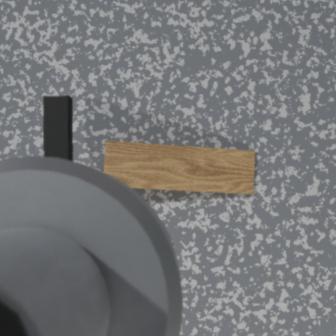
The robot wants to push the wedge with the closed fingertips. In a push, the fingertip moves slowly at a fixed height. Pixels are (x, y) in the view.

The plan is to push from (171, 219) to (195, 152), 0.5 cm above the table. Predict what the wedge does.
It slides, and turns counterclockwise by about 40° (seen from above).
